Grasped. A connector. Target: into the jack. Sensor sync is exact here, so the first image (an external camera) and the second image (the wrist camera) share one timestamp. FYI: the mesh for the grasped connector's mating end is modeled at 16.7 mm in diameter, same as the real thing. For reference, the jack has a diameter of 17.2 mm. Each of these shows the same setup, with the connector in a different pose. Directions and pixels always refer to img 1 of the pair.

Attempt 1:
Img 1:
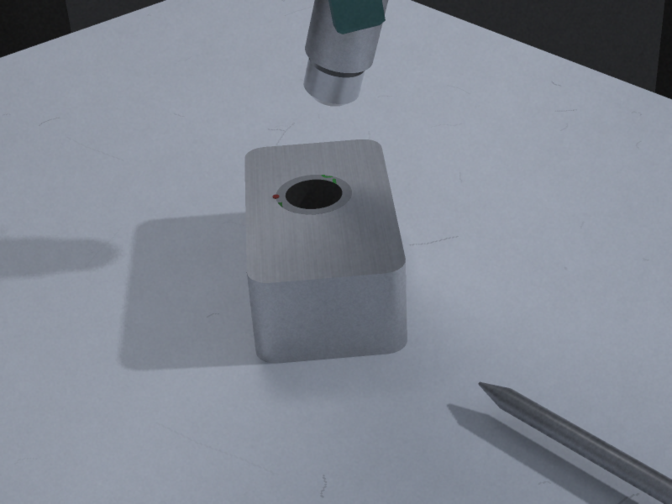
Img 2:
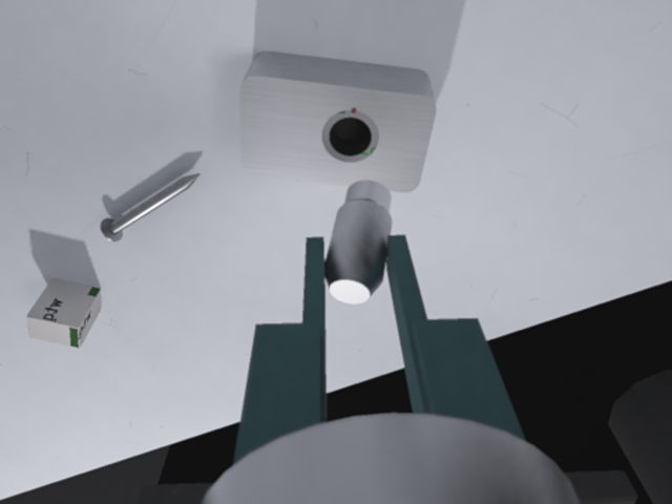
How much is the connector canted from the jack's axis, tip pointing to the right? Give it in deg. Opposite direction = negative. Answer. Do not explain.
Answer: -13.8
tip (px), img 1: [329, 95]
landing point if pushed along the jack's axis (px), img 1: [334, 177]

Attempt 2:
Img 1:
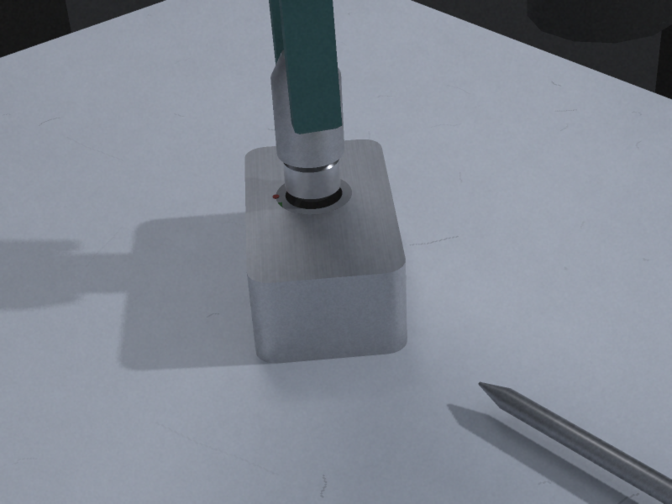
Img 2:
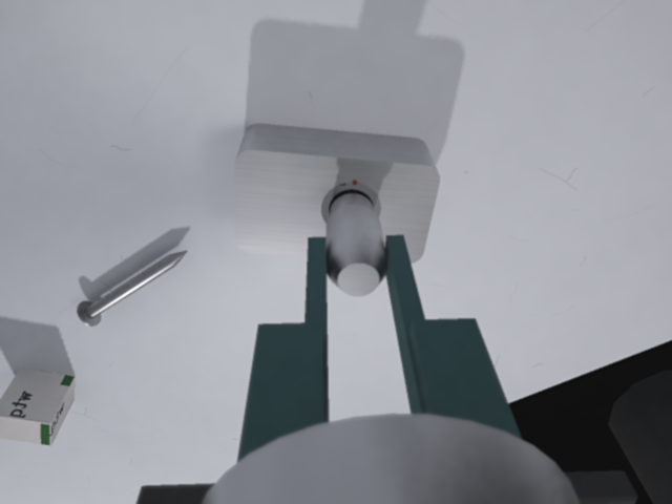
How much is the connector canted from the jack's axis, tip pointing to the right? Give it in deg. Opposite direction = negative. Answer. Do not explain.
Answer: -0.4
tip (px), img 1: [313, 191]
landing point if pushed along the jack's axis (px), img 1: [313, 193]

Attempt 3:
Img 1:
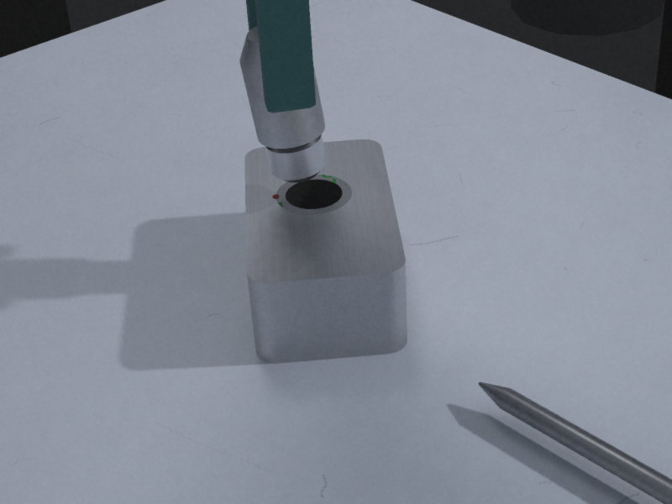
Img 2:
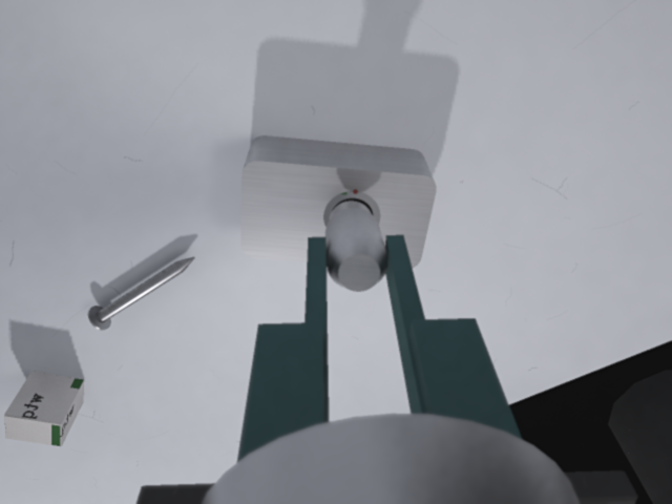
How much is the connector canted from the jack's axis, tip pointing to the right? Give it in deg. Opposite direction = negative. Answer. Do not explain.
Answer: 6.8
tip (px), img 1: [300, 172]
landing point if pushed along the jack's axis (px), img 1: [302, 197]

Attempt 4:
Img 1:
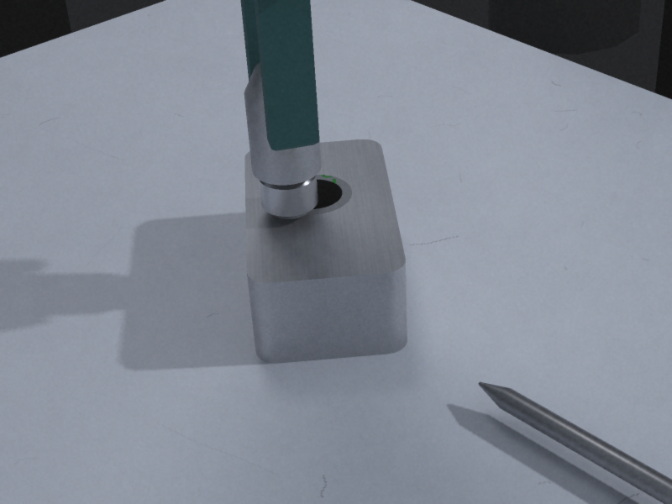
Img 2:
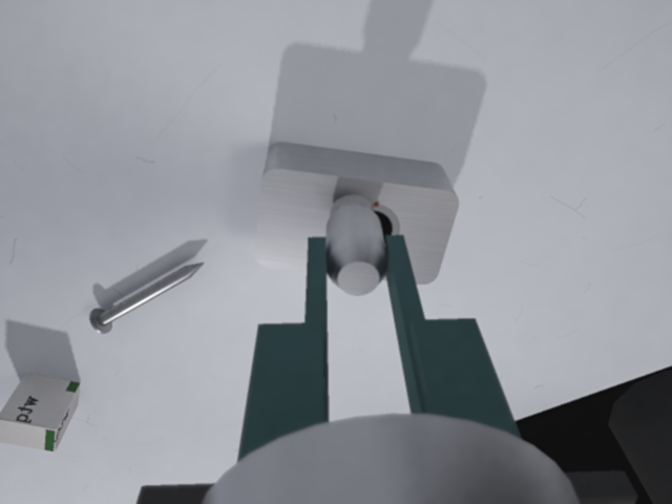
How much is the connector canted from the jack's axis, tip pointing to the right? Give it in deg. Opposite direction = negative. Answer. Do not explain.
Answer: 0.0
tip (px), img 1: [290, 208]
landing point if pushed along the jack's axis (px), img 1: [290, 211]

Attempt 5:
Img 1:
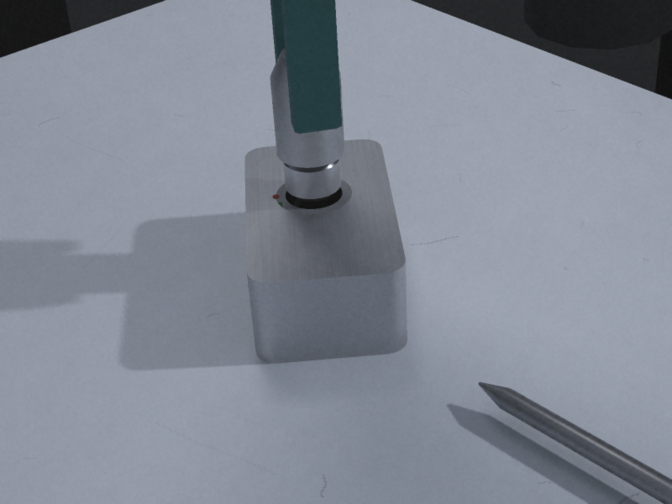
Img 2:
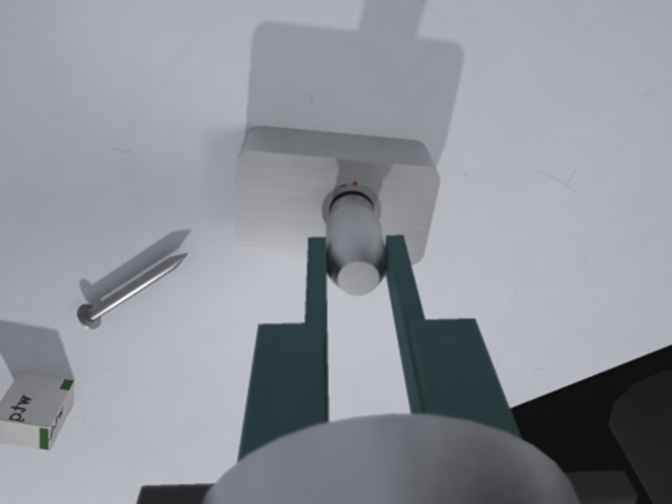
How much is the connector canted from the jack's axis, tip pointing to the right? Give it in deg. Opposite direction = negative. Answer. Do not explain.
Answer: 0.0
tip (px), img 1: [313, 191]
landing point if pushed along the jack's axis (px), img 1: [313, 194]
